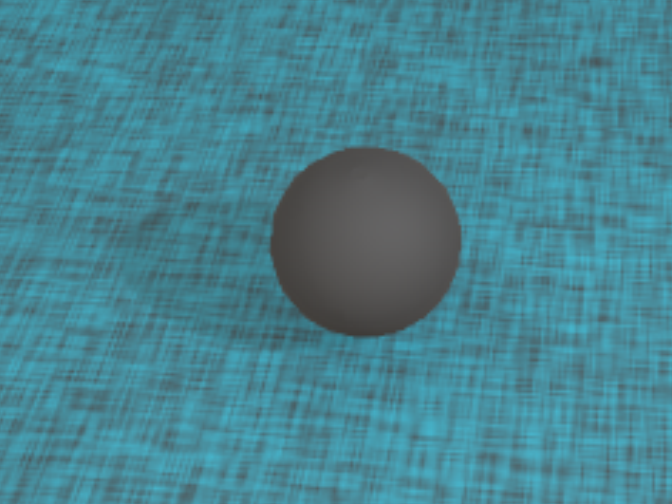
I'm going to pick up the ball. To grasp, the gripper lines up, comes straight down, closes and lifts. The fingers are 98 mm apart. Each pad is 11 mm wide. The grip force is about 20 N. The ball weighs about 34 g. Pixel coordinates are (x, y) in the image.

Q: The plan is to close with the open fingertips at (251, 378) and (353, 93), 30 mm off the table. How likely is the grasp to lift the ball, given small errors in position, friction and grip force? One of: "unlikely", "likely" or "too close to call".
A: too close to call
